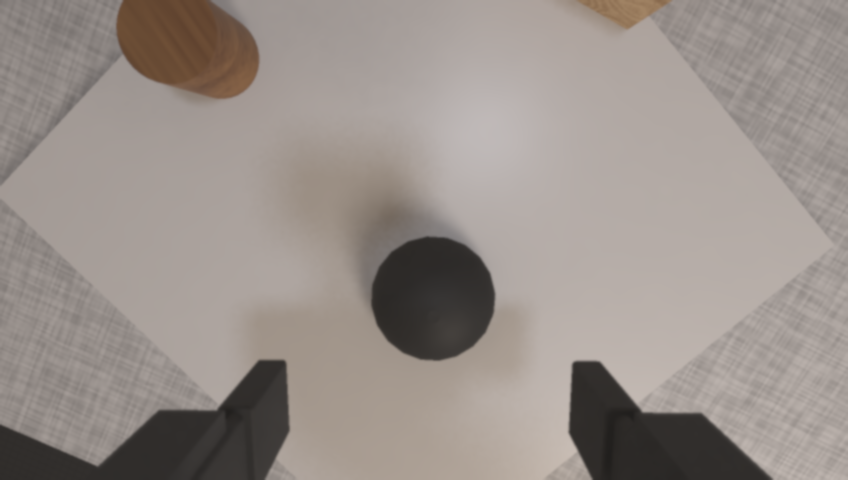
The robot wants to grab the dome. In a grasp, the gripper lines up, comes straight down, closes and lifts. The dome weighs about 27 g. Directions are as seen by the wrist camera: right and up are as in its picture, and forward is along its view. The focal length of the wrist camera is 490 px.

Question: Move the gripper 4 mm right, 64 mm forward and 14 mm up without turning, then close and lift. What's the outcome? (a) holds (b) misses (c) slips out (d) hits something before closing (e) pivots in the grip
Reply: c
